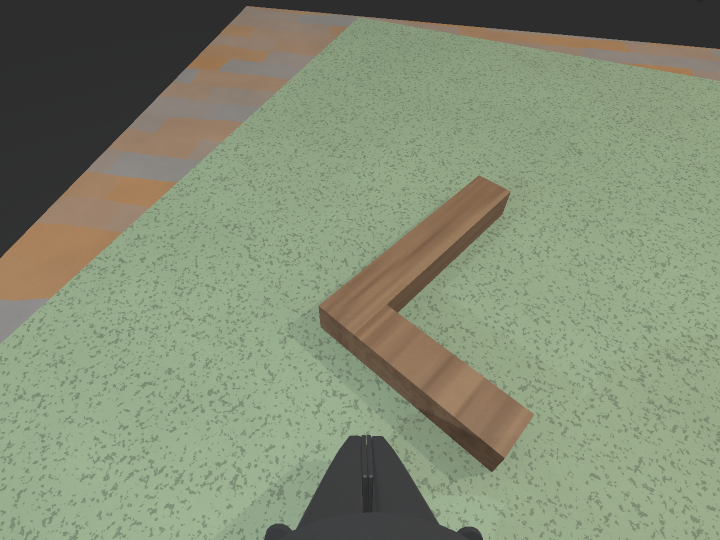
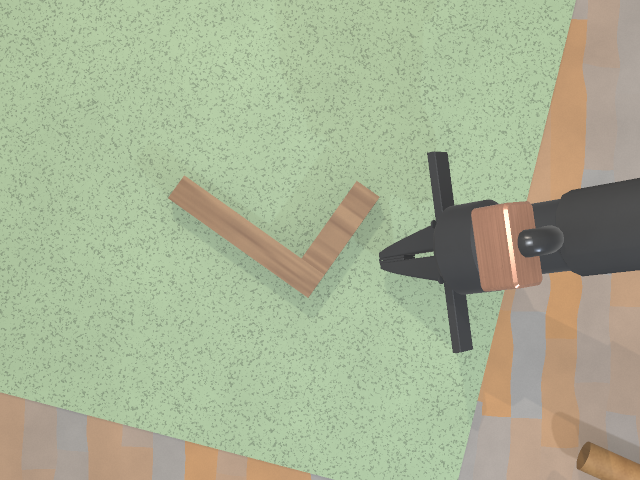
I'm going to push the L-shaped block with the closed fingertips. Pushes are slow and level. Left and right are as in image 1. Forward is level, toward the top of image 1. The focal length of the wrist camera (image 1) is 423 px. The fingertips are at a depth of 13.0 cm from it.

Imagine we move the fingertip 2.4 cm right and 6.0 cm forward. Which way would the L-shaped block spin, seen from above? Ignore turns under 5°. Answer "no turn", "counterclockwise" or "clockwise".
no turn
